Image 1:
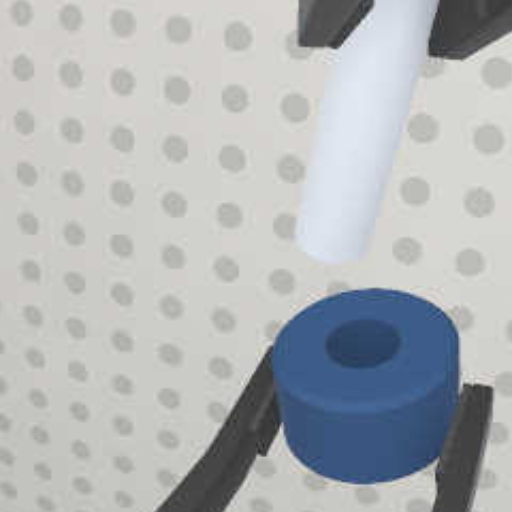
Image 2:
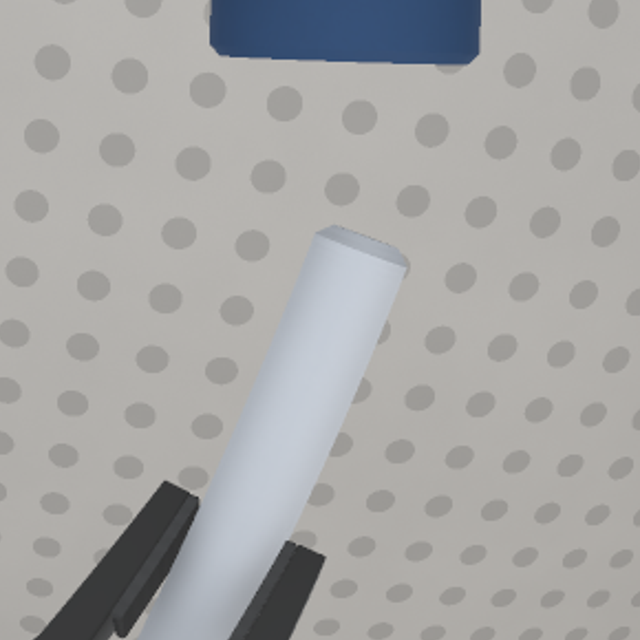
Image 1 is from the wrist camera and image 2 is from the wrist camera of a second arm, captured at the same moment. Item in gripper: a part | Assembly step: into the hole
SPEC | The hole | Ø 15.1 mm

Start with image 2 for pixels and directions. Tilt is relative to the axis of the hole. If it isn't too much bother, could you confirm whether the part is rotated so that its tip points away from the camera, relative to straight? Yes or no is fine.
Yes

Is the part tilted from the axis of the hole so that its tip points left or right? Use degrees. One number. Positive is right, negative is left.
17

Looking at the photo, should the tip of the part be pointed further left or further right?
It should be pointed further left.

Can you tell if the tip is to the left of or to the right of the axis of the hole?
Right

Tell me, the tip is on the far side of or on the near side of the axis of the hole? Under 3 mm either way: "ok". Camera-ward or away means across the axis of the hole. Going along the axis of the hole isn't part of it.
ok
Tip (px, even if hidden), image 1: [330, 243]
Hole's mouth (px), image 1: [363, 343]
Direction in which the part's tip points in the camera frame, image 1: [-0.06, 0.75, 0.65]
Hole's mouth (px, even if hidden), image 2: [345, 59]
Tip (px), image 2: [366, 236]
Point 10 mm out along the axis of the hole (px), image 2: [343, 132]
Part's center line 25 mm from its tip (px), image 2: [299, 401]
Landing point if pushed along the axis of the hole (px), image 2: [375, 60]
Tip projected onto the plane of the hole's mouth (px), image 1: [342, 346]

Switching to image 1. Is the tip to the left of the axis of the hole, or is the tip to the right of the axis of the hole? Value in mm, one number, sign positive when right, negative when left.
-4.1

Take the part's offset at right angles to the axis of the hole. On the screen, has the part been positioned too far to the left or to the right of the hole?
It has been positioned too far to the left.
